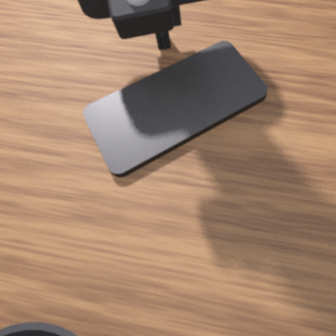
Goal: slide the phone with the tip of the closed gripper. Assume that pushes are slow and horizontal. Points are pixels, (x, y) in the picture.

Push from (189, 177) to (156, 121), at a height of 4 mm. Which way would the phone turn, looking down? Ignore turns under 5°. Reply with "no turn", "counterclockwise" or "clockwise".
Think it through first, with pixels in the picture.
In the picture, it goes mostly up.
The center of mass is at (176, 102).
The push's line passes left of the center of mass.
Pushing up, left of the center of mass, turns it clockwise.
Answer: clockwise
